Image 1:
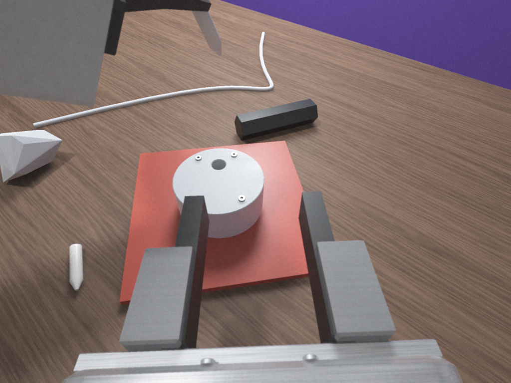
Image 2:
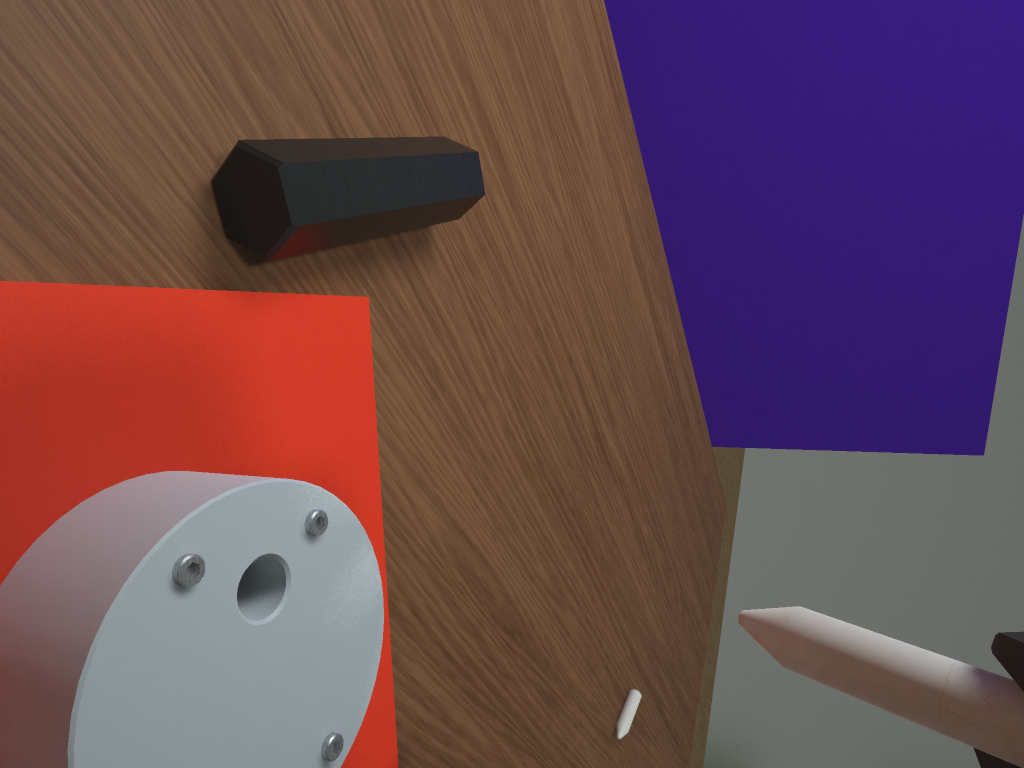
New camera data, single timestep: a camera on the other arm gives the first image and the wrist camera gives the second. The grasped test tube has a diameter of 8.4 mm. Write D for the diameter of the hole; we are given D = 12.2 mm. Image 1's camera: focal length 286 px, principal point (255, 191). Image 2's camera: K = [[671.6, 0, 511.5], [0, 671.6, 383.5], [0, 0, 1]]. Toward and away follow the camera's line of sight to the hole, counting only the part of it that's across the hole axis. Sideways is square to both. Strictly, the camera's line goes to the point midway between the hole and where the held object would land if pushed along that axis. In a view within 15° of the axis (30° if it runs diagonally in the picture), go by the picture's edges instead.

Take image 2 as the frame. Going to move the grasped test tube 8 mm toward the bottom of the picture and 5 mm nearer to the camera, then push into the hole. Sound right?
No. Tilt the grasped test tube's rear end 12 deg toward the top of the picture and 17 deg further from the camera, pivoting on its tip. Then make that move, and push it straight in.
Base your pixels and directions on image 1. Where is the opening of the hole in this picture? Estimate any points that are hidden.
(218, 164)
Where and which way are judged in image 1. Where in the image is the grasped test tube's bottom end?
(220, 55)
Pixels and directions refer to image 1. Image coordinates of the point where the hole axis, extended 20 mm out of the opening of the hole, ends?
(216, 146)
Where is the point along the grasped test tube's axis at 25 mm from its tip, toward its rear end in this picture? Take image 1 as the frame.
(201, 14)
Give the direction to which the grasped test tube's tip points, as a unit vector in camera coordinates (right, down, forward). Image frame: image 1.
[0.31, 0.52, 0.80]
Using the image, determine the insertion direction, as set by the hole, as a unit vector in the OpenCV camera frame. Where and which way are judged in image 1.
[-0.03, 0.65, 0.76]
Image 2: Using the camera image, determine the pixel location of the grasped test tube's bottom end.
(742, 617)
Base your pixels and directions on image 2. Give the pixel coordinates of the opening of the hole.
(265, 588)
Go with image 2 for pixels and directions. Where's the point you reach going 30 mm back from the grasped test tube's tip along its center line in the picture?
(990, 712)
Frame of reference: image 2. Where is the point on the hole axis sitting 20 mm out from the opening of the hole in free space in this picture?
(343, 603)
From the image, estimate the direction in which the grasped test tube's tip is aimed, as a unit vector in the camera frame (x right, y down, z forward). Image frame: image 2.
[-0.66, -0.09, 0.74]
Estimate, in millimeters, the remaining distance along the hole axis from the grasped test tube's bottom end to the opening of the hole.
88 mm
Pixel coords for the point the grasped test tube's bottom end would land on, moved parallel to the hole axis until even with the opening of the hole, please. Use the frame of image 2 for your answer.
(292, 552)
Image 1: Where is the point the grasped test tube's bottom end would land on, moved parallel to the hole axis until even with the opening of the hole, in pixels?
(227, 159)
